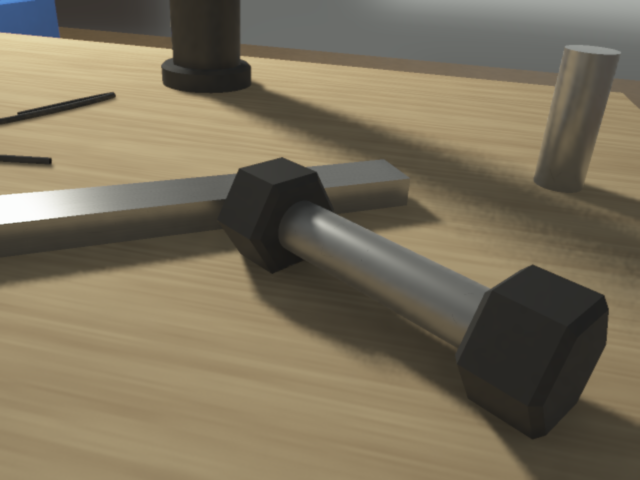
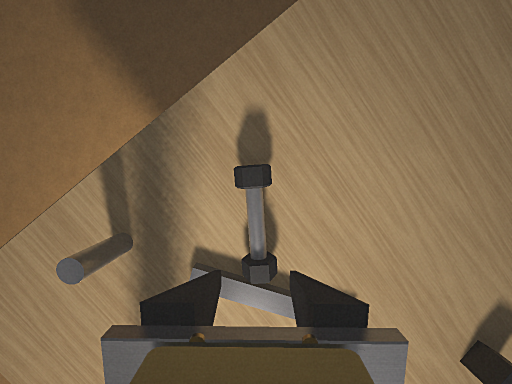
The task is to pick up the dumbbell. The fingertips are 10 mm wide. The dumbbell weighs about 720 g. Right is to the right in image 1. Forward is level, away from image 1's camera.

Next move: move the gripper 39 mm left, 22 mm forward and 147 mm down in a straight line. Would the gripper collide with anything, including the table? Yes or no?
No
